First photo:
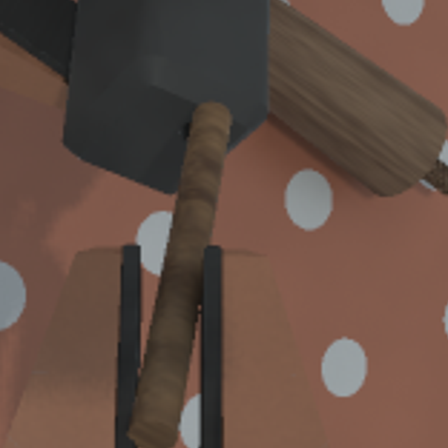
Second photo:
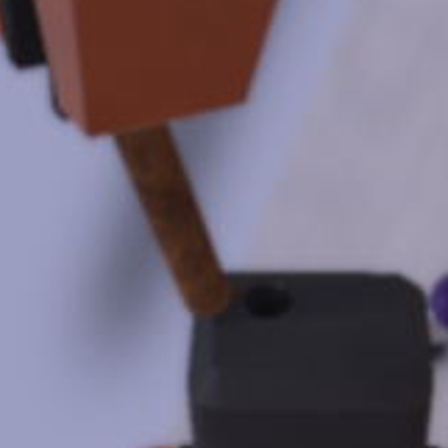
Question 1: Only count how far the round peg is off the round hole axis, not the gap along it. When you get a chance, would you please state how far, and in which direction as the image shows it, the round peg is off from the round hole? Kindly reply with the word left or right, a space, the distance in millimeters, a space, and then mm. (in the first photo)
right 1.4 mm
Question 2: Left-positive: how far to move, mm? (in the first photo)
1.4 mm
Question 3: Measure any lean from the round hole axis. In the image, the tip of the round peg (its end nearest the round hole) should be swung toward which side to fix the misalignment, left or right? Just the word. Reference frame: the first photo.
left
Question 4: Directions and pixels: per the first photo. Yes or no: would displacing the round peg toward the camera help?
No
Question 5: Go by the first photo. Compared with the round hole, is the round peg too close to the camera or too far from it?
Too close
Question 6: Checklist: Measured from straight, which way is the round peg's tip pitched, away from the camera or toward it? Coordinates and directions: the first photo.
The tip is pitched 15° away from the camera.
